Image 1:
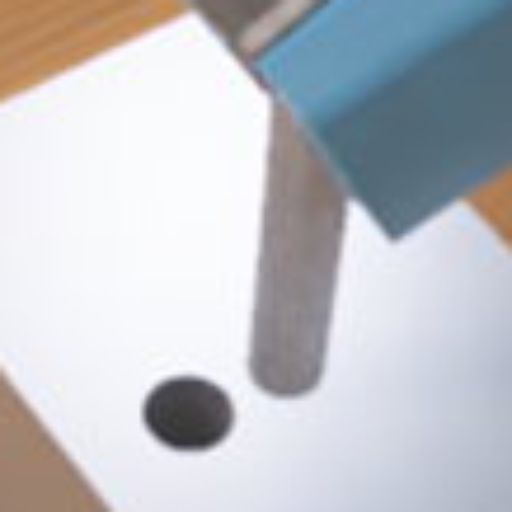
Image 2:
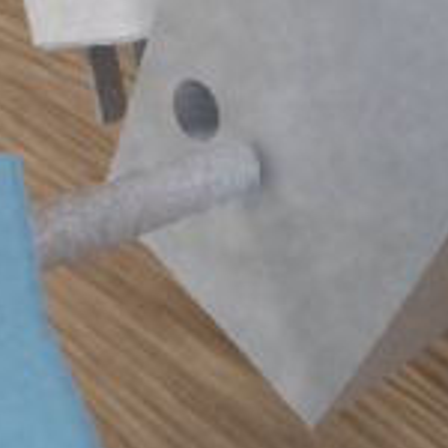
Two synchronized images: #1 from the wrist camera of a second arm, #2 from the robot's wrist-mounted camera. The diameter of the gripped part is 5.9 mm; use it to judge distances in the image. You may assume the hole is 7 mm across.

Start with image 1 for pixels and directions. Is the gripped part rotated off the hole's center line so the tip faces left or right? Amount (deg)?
right, 2°

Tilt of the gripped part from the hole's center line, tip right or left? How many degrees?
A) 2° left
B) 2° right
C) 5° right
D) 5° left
B

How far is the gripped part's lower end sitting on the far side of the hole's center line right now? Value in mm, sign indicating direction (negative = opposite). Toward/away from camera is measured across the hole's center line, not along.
4.9

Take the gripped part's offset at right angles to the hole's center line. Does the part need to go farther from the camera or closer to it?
Closer to the camera, by 4.9 mm.

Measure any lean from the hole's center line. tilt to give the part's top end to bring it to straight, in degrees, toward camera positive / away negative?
-3°
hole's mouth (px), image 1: [188, 413]
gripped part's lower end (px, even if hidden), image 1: [284, 368]
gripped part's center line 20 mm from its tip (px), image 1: [304, 207]
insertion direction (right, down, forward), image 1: [0.02, 0.58, 0.82]
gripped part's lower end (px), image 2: [242, 165]
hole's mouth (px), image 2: [195, 111]
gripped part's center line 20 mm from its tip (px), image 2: [85, 221]
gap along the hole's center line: 0.3 mm
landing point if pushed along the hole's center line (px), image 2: [244, 164]
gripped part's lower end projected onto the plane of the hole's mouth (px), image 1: [284, 371]
